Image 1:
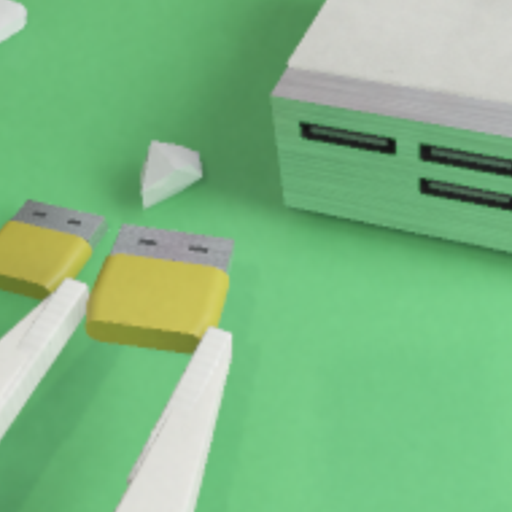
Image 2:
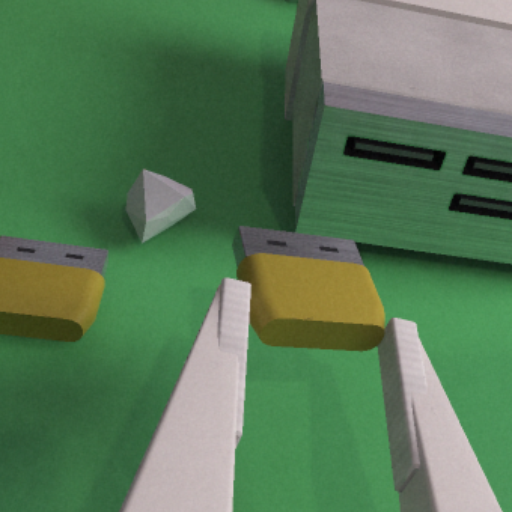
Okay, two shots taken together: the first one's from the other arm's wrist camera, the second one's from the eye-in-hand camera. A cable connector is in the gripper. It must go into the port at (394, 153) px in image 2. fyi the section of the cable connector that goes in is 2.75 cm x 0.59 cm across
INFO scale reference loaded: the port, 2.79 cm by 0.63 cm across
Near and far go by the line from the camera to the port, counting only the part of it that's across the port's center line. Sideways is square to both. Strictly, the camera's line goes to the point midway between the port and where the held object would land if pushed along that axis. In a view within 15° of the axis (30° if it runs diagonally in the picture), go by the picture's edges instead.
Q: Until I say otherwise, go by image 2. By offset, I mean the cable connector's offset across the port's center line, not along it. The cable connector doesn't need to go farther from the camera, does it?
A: Yes, it does.
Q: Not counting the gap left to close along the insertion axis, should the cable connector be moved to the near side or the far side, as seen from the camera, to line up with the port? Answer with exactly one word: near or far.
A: far
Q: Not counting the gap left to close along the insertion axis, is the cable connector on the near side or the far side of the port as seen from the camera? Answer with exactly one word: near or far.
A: near
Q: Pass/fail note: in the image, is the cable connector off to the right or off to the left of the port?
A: Off to the left
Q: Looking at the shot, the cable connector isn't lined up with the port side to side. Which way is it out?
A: Left
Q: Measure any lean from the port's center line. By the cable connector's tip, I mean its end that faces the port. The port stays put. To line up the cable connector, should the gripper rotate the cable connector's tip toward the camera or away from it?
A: Rotate the tip 3.9° away from the camera.
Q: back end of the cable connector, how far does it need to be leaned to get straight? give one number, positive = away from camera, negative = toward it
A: -3.9°
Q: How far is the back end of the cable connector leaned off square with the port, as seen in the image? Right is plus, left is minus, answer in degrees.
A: 11.3°
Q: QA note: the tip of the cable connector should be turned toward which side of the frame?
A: Right
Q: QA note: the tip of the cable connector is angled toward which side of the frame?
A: Left
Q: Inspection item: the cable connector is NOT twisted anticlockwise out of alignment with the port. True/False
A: True
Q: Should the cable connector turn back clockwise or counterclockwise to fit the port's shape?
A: counterclockwise
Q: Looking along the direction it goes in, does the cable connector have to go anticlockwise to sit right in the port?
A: Yes
